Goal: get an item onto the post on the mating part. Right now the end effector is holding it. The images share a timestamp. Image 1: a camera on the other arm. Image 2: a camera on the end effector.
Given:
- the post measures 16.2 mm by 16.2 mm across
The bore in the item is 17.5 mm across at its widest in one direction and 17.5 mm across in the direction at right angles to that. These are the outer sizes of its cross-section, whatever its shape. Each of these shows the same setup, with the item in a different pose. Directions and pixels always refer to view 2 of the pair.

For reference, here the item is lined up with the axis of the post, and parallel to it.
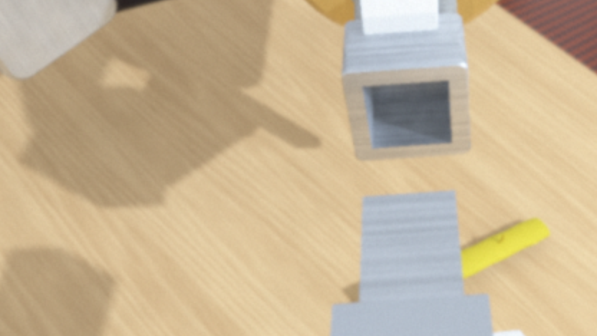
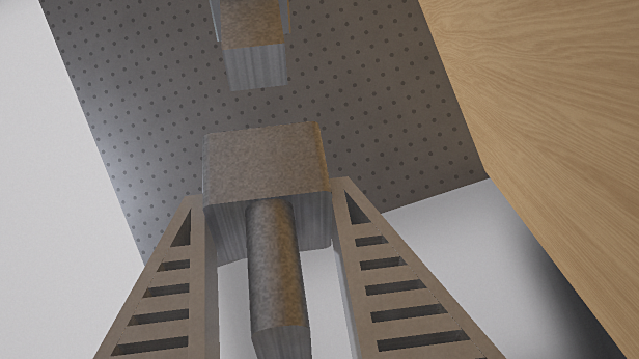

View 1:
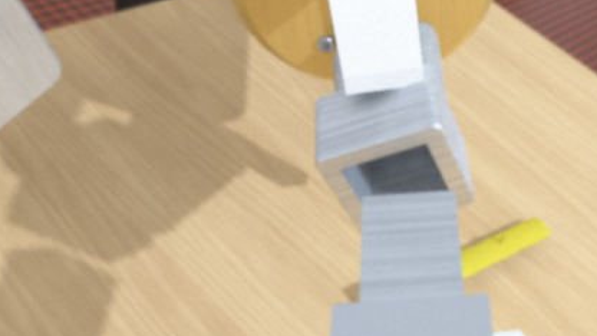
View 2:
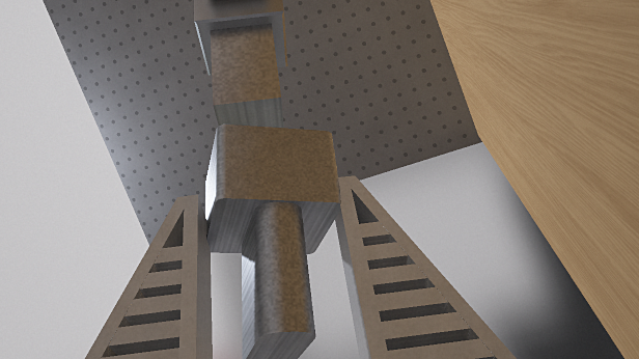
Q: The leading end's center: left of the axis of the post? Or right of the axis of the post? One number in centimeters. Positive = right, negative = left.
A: 0.29
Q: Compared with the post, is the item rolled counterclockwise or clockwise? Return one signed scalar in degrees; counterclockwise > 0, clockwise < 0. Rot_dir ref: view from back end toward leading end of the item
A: -15
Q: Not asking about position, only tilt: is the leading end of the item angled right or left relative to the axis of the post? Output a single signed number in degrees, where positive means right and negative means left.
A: 2
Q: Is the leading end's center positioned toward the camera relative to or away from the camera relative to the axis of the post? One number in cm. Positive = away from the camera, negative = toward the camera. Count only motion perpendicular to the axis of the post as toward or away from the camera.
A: -0.28
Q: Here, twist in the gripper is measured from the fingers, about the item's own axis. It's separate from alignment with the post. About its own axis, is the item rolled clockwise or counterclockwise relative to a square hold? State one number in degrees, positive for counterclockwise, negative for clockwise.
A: -15
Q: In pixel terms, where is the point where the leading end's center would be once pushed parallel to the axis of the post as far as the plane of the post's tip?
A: (261, 112)
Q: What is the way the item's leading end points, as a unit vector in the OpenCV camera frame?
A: [-0.07, -0.76, 0.64]

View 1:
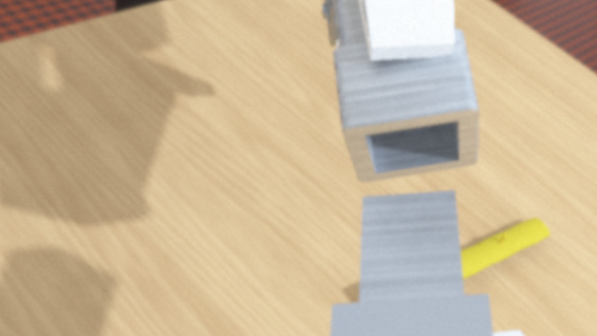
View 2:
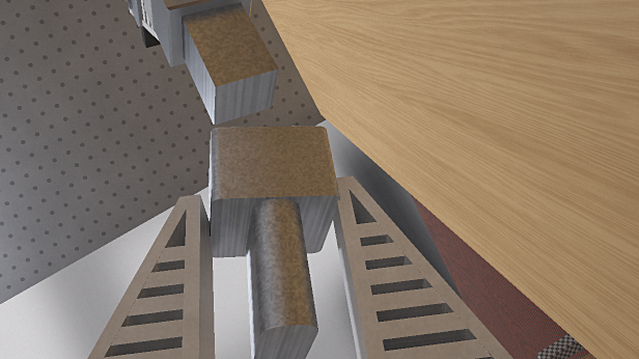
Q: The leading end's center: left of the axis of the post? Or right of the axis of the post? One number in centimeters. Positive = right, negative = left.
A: -0.24
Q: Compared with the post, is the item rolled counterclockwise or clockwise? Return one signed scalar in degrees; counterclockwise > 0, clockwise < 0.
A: -1
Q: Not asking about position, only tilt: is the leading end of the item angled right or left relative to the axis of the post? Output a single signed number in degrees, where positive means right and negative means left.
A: 17
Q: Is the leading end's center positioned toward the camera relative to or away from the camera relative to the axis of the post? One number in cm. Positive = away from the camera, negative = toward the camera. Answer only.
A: 0.03
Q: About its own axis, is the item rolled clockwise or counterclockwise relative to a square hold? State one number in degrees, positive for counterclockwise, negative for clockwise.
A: -10
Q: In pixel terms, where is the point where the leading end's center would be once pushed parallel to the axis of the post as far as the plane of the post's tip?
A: (236, 102)
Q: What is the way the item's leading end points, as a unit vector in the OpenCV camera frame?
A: [-0.10, -0.73, 0.67]
